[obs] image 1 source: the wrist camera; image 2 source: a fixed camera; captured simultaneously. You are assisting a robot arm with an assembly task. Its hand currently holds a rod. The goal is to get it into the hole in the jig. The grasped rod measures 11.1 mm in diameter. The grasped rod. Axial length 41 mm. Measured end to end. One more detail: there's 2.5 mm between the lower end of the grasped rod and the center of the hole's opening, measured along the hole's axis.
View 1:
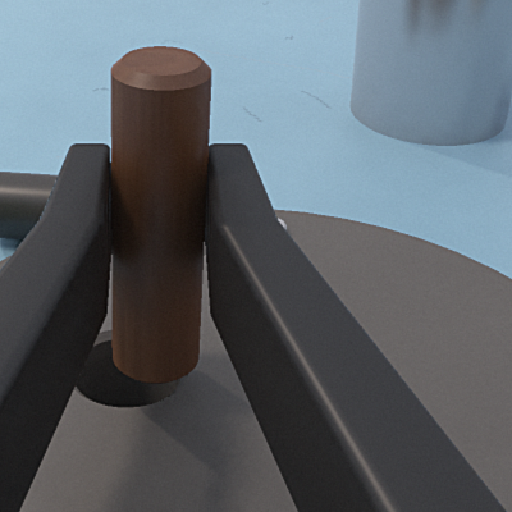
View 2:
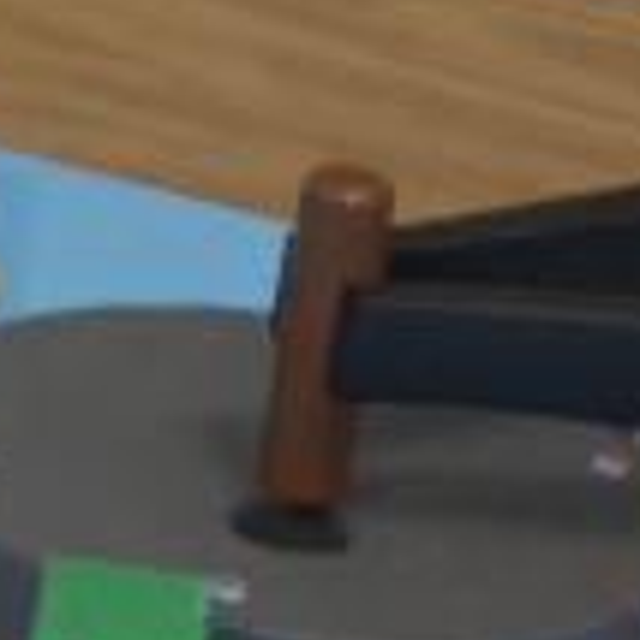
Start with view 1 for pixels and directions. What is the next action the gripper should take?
Move the rod 3.7 mm to the left and 2.3 mm further from the camera. Then push it straight in.
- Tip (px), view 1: [155, 362]
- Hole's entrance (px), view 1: [127, 365]
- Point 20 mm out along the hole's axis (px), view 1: [125, 236]
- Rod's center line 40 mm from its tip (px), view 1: [161, 71]
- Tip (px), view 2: [299, 492]
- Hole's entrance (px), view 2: [291, 525]
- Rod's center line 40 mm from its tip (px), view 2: [349, 187]
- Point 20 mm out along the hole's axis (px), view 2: [318, 375]
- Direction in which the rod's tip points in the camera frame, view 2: [-0.12, 0.89, 0.45]
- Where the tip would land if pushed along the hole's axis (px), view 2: [296, 511]
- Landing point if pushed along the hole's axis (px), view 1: [155, 377]
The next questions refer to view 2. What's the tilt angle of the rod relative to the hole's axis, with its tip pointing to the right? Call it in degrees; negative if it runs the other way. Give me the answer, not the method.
1
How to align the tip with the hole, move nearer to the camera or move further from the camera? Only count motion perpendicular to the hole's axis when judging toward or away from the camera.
Nearer
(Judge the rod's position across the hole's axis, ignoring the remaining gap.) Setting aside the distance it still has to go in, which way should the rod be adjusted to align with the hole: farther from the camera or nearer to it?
Nearer
